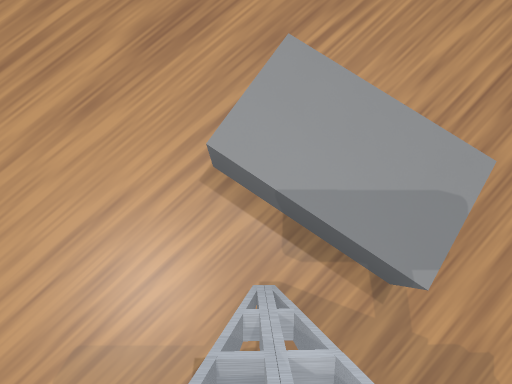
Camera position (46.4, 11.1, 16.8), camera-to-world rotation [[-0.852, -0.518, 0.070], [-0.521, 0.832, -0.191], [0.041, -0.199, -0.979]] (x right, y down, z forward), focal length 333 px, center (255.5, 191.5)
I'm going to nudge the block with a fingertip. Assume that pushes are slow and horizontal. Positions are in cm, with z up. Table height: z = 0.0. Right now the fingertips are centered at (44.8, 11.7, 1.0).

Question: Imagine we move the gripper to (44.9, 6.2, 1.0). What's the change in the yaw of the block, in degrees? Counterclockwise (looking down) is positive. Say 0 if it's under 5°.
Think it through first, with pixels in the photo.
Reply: The push goes from (263, 290) to (320, 189).
In the photo, it goes mostly up.
The center of mass is at (341, 164). Projected to the push's height, it's at (336, 168).
The push's line passes through the center of mass.
Pushing up, through the center of mass, slides it with almost no turn.
Answer: 0
